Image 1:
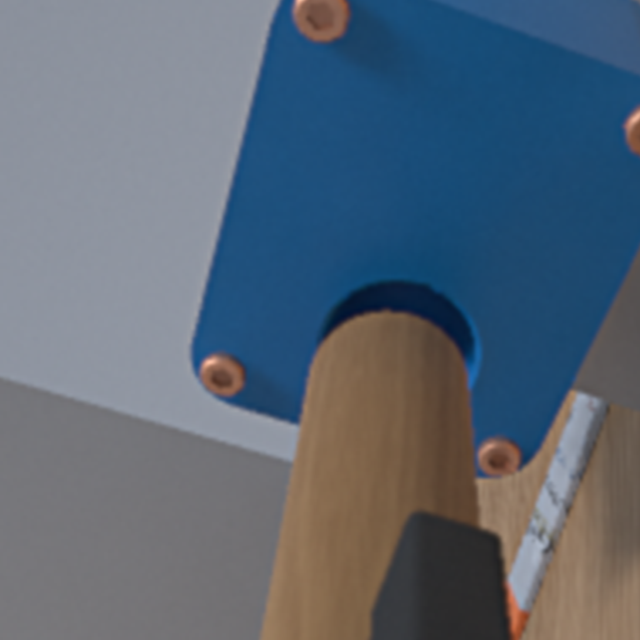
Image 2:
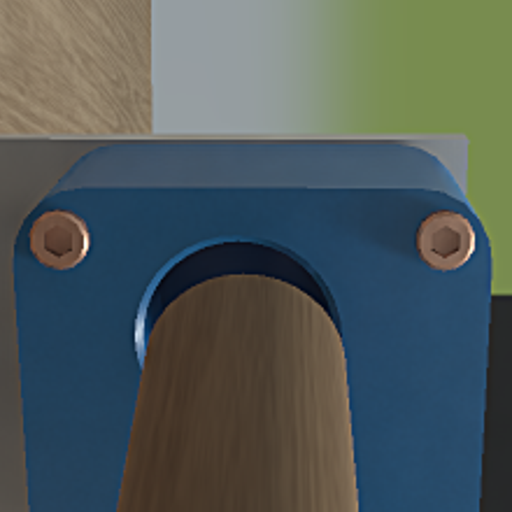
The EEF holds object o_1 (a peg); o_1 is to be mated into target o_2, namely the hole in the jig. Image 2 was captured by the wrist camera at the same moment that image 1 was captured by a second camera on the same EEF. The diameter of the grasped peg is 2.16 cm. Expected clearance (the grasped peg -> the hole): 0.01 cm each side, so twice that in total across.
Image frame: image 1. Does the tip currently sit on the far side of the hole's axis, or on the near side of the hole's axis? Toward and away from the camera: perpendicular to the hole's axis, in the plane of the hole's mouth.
Near side
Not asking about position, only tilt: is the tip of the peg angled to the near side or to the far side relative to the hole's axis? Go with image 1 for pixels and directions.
Far side
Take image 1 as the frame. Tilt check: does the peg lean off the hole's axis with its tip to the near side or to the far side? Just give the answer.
Far side
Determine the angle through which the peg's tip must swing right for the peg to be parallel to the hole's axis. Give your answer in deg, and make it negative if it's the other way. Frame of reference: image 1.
1
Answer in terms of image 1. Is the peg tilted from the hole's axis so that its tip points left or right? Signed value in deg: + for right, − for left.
-1
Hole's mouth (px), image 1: (398, 353)
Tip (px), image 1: (388, 388)
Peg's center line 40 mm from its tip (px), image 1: (381, 542)
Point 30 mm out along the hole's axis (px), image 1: (386, 480)
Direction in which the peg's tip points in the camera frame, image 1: [0.00, -0.52, 0.86]
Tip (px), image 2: (245, 369)
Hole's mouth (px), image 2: (238, 339)
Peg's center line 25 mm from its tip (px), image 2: (240, 480)
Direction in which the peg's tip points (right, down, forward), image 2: [0.00, -0.52, 0.86]
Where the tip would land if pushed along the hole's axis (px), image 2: (247, 344)
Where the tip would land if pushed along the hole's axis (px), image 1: (393, 347)
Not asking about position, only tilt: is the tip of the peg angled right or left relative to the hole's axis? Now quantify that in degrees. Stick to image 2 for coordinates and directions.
0°
